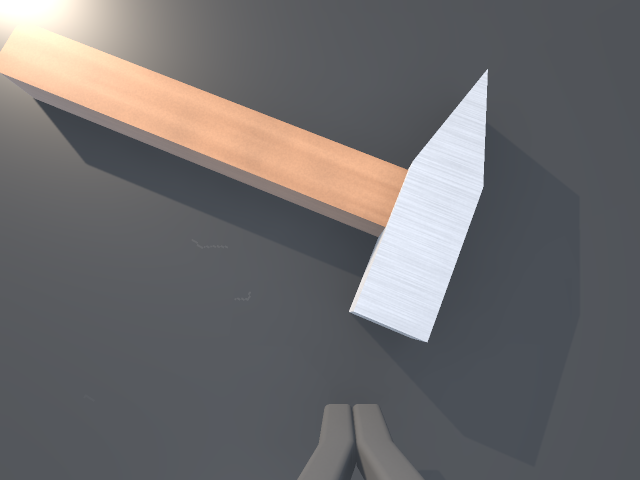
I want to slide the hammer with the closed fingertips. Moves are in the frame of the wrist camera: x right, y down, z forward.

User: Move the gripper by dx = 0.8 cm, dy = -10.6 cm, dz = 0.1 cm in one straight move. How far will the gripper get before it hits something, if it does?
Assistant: About 2.8 cm
